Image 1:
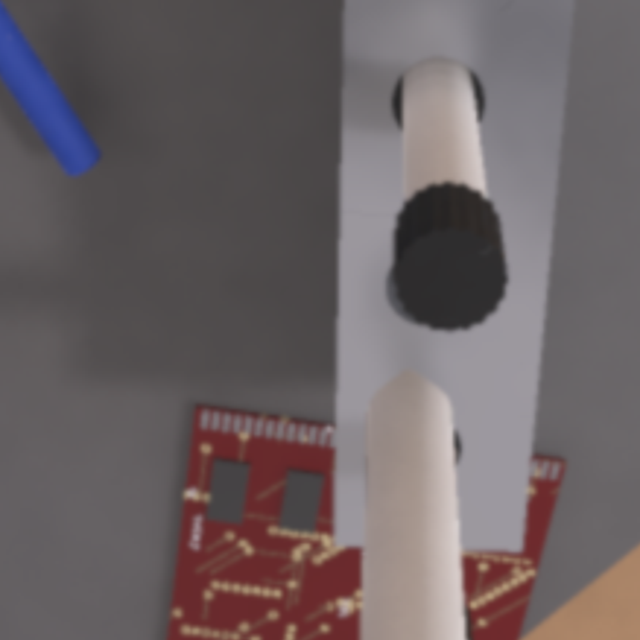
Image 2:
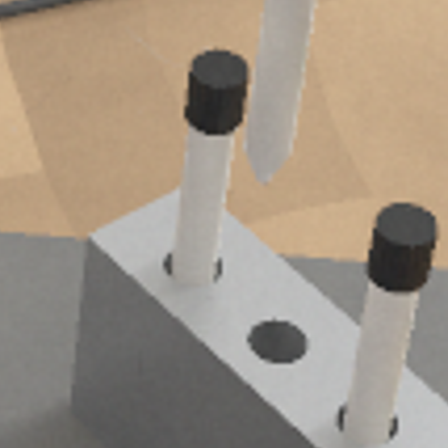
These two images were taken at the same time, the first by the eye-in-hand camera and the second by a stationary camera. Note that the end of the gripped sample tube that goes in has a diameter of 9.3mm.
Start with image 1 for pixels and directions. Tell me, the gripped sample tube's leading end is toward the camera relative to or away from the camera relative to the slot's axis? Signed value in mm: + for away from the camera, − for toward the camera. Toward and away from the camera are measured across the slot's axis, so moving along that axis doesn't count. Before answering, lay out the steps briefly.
Image 1: tip at (408, 378), slot at (428, 286)
Image 2: tip at (262, 179), slot at (278, 341)
Let g be the gap along the axis, d the offset away from image 1's camera, and s the offset to the right in image 1
s ≈ -2.9 mm
In image 1 it looks 10.3 mm out along the axis: 0.43 g + 0.9 d + 0.01 s = 10.3
In image 2 it looks 30.5 mm out along the axis: 0.7 g - 0.44 d + 0.57 s = 30.5
Solving: g = 40.9 mm, d = -8.1 mm
So: -8.1

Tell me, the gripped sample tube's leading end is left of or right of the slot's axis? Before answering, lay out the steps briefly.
Tip at (408, 378), slot at (428, 286)
Gap along the axis ≈ 41.1 mm
Pushed straight in, it lands at (406, 234)
Its miss has a component of 20.8 px left
Scale that way ≈ 7.25 px/mm
Offset = 20.8 / 7.25 = 2.9 mm
So: Left
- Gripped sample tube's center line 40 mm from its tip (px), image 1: (412, 582)
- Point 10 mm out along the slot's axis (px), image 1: (430, 318)
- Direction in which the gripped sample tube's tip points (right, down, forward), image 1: [0.00, -0.53, 0.85]
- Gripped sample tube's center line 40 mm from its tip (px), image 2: (286, 22)
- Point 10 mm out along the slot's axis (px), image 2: (283, 307)
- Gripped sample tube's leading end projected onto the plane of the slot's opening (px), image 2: (240, 326)

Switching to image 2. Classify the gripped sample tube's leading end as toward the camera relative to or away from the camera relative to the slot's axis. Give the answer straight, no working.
Away

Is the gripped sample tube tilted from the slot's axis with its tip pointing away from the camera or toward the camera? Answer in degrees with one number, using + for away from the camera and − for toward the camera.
0

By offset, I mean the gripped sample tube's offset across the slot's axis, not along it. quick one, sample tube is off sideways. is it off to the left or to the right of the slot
to the left

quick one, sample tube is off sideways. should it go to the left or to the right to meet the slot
to the right
